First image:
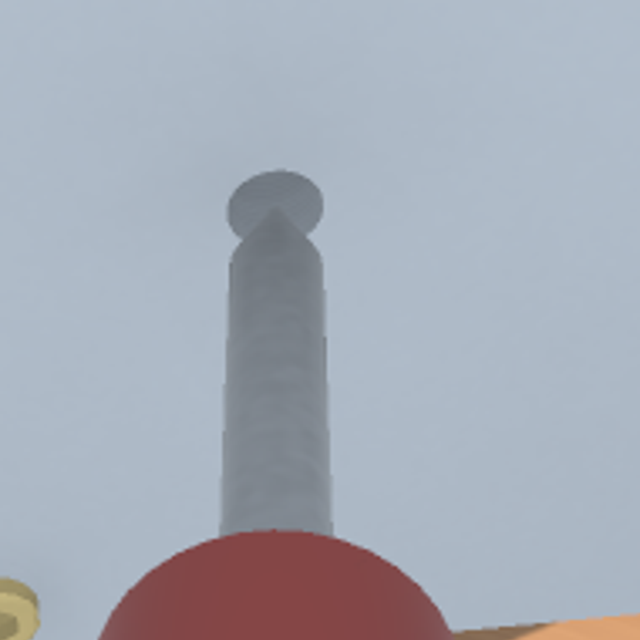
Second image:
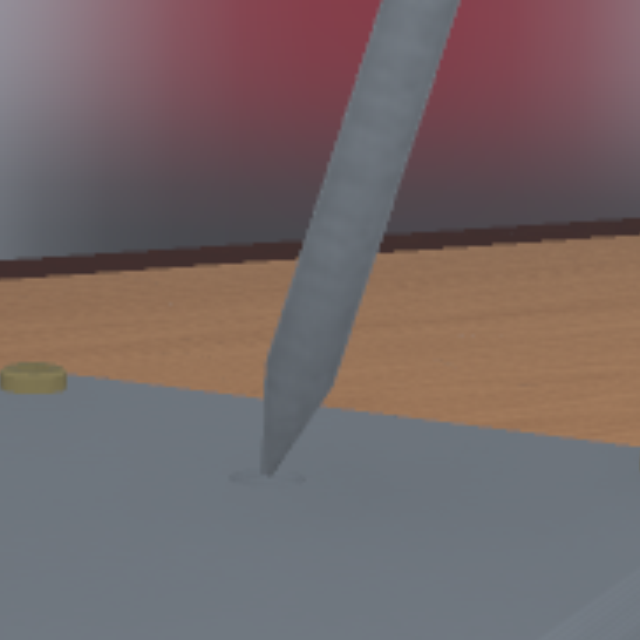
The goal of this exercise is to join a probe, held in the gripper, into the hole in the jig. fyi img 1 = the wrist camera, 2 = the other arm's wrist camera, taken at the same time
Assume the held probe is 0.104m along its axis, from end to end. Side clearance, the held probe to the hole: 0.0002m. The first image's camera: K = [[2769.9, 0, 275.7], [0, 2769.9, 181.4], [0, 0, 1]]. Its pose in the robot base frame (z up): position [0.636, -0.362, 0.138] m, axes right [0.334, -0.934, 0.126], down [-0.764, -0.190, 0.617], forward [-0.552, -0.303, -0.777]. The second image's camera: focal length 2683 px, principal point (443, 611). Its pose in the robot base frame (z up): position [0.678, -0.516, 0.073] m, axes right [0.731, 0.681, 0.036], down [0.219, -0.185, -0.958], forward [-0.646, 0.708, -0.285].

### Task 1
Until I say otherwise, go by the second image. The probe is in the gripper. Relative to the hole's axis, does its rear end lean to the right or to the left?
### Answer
Right
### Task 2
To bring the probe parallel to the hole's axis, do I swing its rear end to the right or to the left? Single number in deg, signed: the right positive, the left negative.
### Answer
-16
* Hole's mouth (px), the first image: (275, 209)
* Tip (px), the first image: (276, 212)
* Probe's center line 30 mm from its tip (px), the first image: (276, 527)
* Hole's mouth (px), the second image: (267, 478)
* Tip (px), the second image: (266, 474)
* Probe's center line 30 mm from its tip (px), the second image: (418, 7)
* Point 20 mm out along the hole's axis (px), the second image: (272, 155)
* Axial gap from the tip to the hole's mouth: 0.2 mm
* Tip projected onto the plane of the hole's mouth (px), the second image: (266, 478)
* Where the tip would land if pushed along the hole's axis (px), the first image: (275, 209)
